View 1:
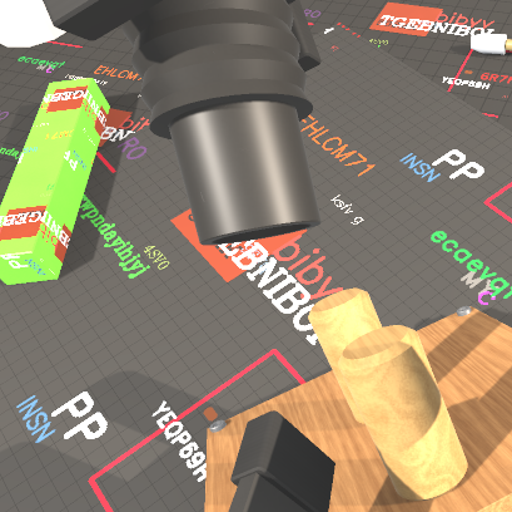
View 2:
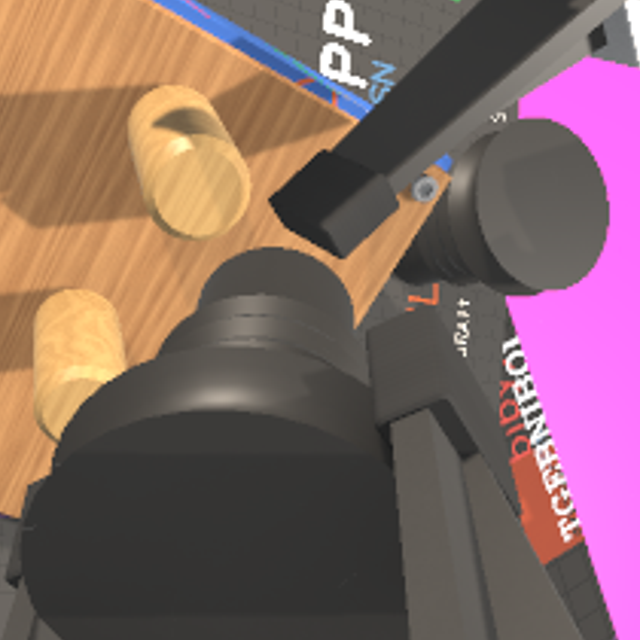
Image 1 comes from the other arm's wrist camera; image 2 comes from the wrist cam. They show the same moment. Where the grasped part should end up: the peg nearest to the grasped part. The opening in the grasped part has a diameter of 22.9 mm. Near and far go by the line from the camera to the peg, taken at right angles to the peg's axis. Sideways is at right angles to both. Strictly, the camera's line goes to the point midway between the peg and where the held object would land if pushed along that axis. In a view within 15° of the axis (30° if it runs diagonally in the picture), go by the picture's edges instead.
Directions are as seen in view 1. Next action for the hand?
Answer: Swing the grasped part's back end 11 deg left and 12 deg to the near side, pivoting on its leading end. Move the grasped part 14 mm right and 5 mm to the near side. Then push it straight on.
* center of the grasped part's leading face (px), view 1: [262, 233]
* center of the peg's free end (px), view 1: [374, 341]
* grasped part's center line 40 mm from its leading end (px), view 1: [216, 46]
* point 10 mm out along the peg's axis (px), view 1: [359, 305]
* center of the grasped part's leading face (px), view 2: [275, 319]
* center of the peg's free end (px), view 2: [198, 192]
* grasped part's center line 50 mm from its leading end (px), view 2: [247, 500]
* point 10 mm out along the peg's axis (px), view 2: [206, 210]
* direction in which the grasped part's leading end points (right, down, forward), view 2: [0.08, -0.60, 0.80]
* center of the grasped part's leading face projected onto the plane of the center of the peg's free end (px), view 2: [242, 249]
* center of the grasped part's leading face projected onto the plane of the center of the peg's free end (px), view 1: [320, 357]
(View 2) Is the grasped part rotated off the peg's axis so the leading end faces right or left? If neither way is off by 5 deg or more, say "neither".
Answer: right
